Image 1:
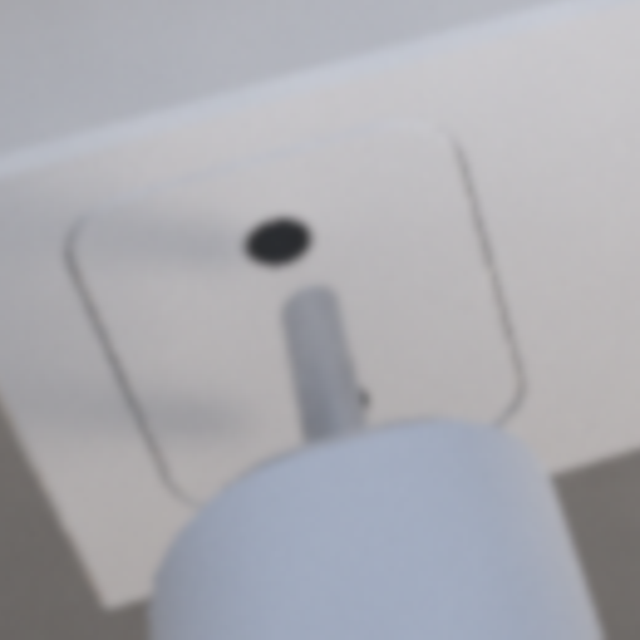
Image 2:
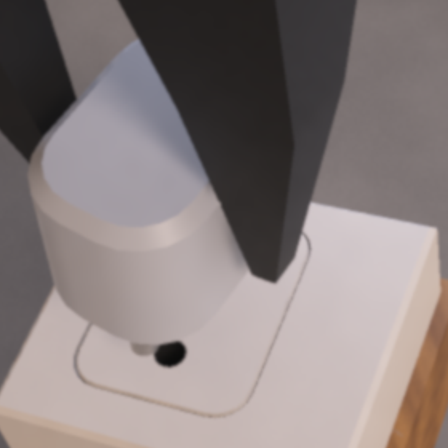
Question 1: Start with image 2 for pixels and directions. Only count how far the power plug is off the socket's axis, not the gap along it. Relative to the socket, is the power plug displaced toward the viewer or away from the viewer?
Toward the viewer
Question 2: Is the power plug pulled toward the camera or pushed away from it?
pulled
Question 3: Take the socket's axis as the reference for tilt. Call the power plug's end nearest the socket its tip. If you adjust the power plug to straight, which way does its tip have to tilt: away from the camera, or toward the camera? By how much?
Toward the camera, 3 degrees
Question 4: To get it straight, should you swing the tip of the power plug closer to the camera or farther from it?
closer
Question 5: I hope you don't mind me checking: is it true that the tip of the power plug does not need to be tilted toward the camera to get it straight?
No
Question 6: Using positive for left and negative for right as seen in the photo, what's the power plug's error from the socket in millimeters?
+2 mm
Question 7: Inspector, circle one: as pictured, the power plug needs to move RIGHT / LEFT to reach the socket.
Right
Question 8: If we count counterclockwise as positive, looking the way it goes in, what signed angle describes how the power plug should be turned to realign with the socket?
12°
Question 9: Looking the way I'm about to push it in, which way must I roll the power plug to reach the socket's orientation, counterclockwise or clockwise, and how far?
Counterclockwise, 12°.
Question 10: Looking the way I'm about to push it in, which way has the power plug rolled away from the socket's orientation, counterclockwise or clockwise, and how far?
Clockwise, 12°.
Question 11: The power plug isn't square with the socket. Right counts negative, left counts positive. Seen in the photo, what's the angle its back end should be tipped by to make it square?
6°
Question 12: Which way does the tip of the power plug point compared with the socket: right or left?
Left
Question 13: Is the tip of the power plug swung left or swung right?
It's swung left.
